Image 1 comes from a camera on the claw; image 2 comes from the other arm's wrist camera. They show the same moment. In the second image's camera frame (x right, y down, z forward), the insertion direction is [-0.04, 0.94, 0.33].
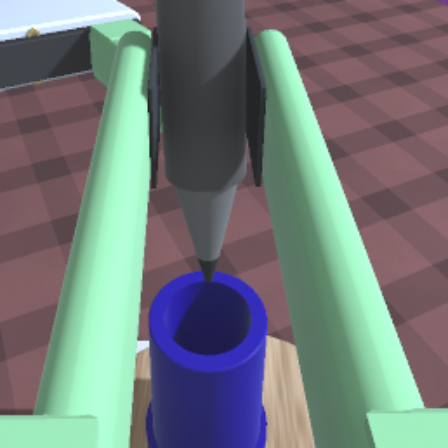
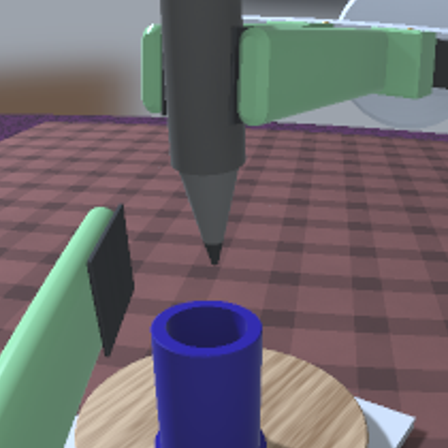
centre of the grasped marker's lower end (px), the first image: (208, 279)
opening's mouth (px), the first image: (207, 315)
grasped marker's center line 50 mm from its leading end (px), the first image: (202, 81)
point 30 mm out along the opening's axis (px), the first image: (209, 224)
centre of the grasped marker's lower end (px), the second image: (214, 263)
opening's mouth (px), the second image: (206, 325)
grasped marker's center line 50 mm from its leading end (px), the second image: (204, 74)
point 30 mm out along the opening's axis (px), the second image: (205, 220)
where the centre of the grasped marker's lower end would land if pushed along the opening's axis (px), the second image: (215, 319)
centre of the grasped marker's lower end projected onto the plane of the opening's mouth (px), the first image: (208, 329)
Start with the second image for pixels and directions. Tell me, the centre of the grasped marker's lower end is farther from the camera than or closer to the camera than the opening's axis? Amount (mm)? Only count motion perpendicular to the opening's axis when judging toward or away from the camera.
farther, 3.2 mm
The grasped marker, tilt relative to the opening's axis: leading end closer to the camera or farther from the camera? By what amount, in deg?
farther, 8 degrees
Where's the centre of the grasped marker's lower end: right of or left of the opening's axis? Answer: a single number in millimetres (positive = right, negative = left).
2.4
